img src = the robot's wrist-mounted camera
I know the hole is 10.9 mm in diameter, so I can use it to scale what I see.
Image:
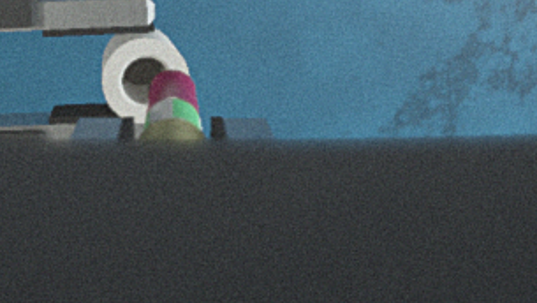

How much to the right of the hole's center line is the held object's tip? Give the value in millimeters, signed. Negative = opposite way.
4.9
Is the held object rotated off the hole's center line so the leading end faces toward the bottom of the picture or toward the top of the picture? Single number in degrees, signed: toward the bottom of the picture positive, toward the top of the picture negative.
-2
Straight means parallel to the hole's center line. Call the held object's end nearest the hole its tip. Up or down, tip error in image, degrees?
Up 2°
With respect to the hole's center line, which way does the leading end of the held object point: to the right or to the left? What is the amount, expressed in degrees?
right, 6 deg
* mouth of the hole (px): (146, 81)
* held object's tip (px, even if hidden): (172, 90)
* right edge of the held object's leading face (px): (193, 90)
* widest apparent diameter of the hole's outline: 49 px
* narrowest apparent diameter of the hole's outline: 47 px
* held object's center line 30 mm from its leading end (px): (172, 134)
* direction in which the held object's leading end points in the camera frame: [-0.03, -0.24, 0.97]
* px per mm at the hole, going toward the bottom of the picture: 4.4
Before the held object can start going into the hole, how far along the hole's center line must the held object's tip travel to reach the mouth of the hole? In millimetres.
Unclear from nearly end-on: probably 0 to 13 mm. A side view would settle it.
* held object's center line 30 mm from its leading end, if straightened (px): (191, 128)
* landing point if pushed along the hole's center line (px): (167, 81)
